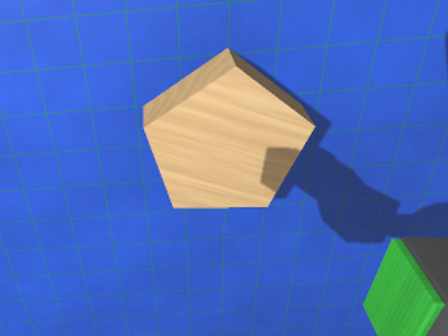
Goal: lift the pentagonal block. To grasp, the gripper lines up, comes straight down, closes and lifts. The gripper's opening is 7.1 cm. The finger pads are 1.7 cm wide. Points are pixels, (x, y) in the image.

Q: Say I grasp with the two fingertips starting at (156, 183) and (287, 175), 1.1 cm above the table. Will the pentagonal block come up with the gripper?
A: Yes.
